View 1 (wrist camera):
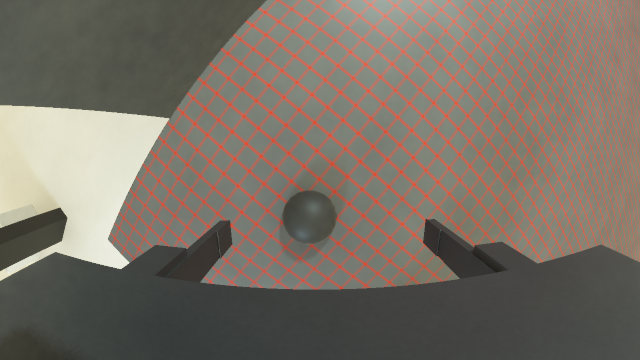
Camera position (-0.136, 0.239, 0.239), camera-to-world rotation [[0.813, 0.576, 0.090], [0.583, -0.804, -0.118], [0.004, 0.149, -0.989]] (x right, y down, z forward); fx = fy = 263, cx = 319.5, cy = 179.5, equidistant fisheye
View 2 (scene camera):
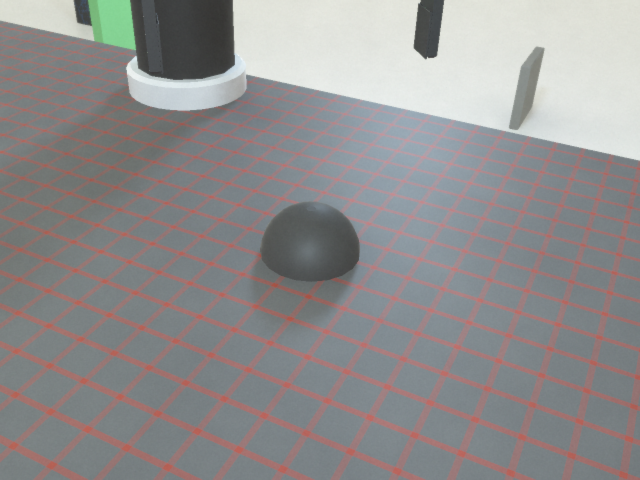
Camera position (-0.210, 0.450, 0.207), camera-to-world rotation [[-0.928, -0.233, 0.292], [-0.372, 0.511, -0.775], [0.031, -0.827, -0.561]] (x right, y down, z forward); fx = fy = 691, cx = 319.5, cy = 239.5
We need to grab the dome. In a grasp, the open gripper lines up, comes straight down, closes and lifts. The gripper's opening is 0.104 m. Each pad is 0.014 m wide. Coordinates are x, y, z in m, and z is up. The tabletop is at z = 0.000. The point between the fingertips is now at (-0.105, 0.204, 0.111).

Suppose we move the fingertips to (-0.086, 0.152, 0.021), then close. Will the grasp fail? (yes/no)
yes
